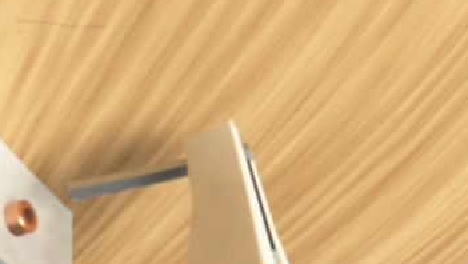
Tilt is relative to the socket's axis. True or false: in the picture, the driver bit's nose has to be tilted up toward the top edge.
False
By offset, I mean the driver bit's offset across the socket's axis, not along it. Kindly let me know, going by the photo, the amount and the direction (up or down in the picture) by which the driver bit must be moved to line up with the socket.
Down, 2.5 mm
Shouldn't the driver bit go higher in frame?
No
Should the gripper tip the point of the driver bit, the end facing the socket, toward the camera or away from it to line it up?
Away from it
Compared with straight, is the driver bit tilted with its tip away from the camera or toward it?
It's tilted with its tip toward the camera.
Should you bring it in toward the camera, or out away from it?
In toward the camera
